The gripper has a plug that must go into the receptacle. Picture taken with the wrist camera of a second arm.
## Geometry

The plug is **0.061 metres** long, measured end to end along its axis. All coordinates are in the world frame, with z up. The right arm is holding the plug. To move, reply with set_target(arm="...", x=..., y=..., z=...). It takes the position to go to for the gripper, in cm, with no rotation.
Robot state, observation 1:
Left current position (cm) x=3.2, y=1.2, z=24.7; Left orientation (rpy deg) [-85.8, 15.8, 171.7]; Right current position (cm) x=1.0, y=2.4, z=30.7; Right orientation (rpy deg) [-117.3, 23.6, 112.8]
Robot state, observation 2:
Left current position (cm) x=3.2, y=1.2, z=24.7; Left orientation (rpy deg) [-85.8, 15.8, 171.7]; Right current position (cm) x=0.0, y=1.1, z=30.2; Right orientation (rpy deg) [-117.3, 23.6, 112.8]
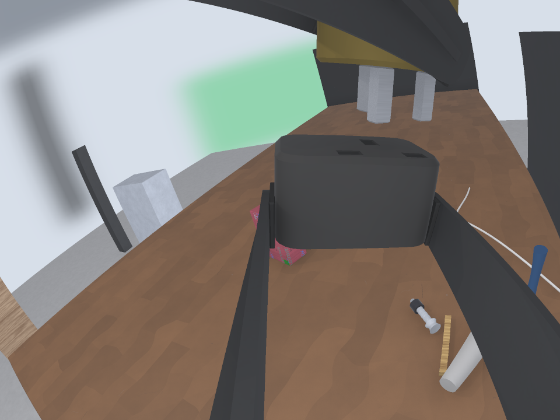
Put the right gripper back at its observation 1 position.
set_target(arm="right", x=1.0, y=2.4, z=30.7)
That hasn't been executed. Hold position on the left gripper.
set_target(arm="left", x=3.2, y=1.2, z=24.7)
